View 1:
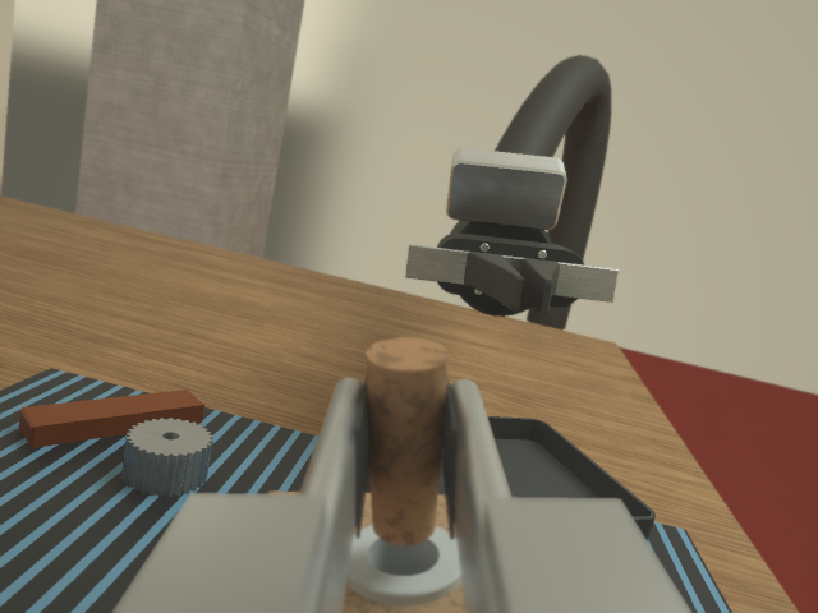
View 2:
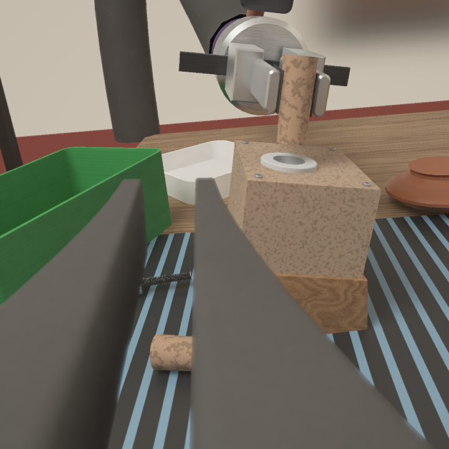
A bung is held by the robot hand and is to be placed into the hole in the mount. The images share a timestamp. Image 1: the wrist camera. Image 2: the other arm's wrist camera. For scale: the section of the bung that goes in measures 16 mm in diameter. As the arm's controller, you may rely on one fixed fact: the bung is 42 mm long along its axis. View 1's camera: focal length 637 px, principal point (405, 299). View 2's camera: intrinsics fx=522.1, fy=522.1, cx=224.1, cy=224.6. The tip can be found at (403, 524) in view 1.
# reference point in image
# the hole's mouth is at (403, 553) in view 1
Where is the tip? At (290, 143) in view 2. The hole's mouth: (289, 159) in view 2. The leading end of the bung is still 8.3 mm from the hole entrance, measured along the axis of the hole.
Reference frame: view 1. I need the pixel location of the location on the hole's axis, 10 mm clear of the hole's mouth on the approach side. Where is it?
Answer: (403, 514)

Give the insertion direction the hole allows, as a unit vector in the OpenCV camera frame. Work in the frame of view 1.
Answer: [-0.01, 0.98, 0.21]

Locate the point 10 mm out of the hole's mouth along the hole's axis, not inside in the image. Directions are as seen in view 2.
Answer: (291, 140)

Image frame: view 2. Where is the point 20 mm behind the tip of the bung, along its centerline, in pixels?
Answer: (295, 102)

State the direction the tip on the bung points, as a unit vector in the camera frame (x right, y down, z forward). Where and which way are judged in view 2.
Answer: [-0.08, 0.96, 0.27]

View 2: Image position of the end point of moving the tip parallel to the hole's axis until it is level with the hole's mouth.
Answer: (288, 159)

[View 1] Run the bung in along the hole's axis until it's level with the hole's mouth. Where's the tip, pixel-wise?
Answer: (403, 557)

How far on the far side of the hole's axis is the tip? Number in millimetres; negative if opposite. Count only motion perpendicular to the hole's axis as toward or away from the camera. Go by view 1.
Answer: -1.5

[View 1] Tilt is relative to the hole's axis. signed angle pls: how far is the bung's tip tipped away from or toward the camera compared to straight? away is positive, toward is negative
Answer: +6°

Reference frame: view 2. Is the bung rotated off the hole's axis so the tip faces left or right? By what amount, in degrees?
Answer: 2 deg right

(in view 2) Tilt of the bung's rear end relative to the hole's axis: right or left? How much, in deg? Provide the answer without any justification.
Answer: 2 deg left
